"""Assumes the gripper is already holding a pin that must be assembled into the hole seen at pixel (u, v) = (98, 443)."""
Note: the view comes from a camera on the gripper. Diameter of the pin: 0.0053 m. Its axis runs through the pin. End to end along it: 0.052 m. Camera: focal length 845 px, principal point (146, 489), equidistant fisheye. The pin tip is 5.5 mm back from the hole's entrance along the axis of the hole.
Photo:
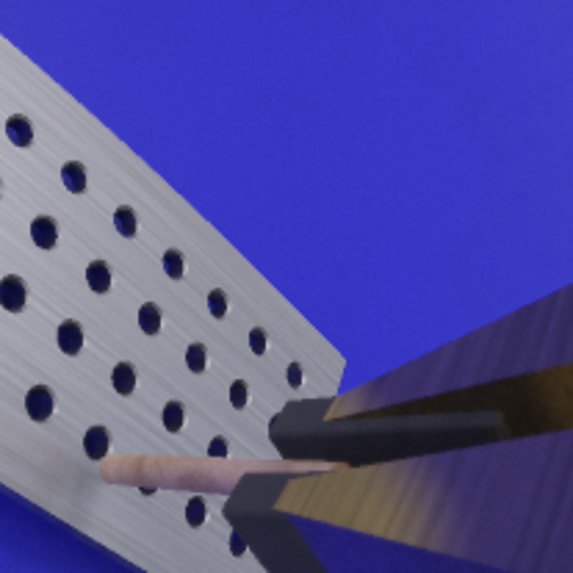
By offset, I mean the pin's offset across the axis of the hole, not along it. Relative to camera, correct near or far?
Far
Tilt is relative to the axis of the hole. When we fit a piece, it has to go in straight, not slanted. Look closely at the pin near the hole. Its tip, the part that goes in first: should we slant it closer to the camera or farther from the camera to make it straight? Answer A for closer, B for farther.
A
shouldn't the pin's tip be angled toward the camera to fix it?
yes
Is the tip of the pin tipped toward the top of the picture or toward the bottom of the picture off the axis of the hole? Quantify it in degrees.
Up, 4°
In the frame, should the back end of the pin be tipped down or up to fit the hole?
up
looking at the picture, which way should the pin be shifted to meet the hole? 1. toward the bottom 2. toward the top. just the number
2
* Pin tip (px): (112, 469)
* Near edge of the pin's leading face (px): (99, 470)
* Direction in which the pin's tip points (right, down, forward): [-0.56, -0.05, 0.82]
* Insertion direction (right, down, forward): [-0.65, 0.02, 0.76]
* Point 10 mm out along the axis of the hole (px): (134, 440)
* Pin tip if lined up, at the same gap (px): (118, 441)
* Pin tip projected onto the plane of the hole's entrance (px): (92, 470)
